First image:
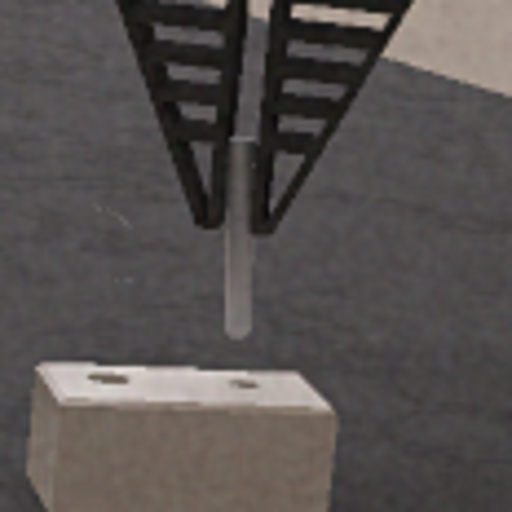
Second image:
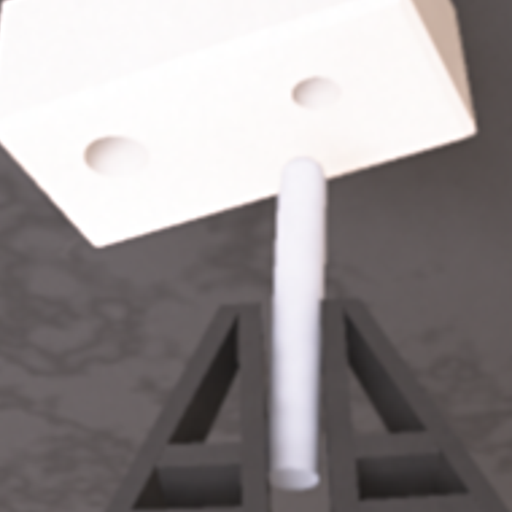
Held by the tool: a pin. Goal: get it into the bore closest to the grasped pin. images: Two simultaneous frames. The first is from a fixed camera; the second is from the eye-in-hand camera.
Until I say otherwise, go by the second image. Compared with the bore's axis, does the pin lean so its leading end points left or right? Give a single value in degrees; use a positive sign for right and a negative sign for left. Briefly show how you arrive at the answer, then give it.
Leading end at [303, 160]
30 mm back along its center line: [293, 436]
If it were straight, that would be at [320, 430]
The difference has a component of 27.6 px left
At about 11.64 px/mm, that's 27.6 / 11.64 = 2.4 mm
Its rear end leans asin(2.4 / 30) = 5° that way, so its leading end points right
Final answer: +5
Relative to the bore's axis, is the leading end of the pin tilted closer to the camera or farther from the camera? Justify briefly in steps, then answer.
Leading end at [303, 160]
30 mm back along its center line: [293, 436]
If it were straight, that would be at [320, 430]
The difference has a component of 5.6 px farther from the camera
At about 5.44 px/mm, that's 5.6 / 5.44 = 1.0 mm
Its rear end leans asin(1.0 / 30) = 2° that way, so its leading end points closer to the camera
Final answer: closer
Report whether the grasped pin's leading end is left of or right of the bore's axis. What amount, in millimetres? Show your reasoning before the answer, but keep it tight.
Leading end at [303, 160], bore at [316, 93]
Gap along the axis ≈ 7.9 mm
Pushed straight in, it lands at [299, 101]
Its miss has a component of 17.0 px left
Scale that way ≈ 9.81 px/mm
Offset = 17.0 / 9.81 = 1.7 mm
Final answer: 1.7 mm left
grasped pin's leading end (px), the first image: [237, 338]
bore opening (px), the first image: [243, 384]
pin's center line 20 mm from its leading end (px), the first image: [239, 221]
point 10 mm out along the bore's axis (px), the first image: [249, 326]
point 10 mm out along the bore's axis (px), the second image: [321, 169]
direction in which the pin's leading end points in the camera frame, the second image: [0.04, -0.79, 0.61]
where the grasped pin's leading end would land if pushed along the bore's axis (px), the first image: [232, 384]
